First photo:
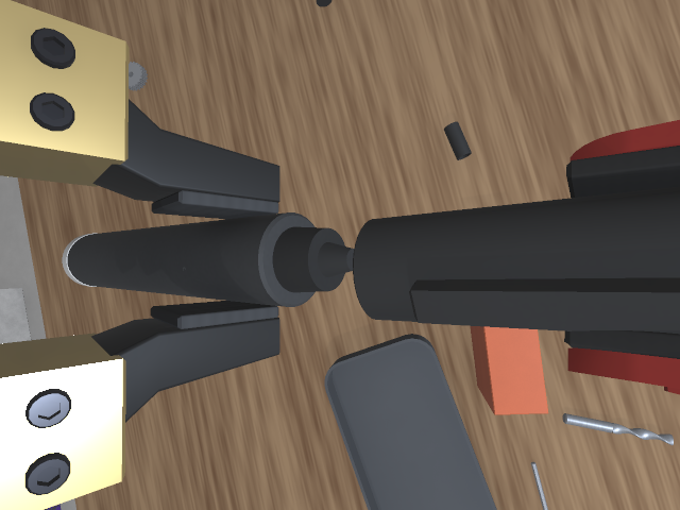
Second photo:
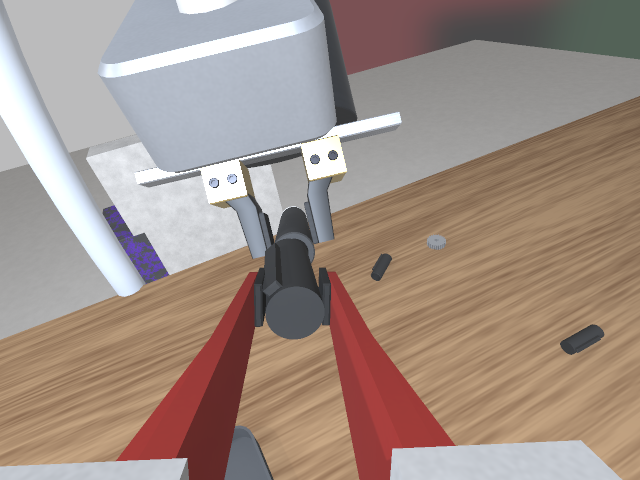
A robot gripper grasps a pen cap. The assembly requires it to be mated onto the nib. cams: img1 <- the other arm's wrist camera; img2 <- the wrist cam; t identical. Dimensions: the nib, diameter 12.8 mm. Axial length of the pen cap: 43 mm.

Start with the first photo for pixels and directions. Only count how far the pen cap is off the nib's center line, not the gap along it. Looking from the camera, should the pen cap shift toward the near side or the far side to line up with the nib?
Far side

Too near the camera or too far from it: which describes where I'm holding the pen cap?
Too near the camera.

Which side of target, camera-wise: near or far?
Near.

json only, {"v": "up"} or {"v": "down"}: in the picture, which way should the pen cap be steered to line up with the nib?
{"v": "up"}

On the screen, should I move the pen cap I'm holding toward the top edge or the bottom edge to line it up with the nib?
top

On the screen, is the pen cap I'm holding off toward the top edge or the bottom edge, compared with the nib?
bottom

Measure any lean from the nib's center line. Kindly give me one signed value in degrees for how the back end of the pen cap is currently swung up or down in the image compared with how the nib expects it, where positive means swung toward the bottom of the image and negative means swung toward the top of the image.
-2°

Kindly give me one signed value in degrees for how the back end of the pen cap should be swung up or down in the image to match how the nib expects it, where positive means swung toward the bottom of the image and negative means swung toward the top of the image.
+2°

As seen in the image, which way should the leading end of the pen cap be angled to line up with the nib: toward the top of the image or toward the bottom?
top

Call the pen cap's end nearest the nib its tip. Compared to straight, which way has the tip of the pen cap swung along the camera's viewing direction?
Toward the camera

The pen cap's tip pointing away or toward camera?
toward

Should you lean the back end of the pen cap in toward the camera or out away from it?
toward
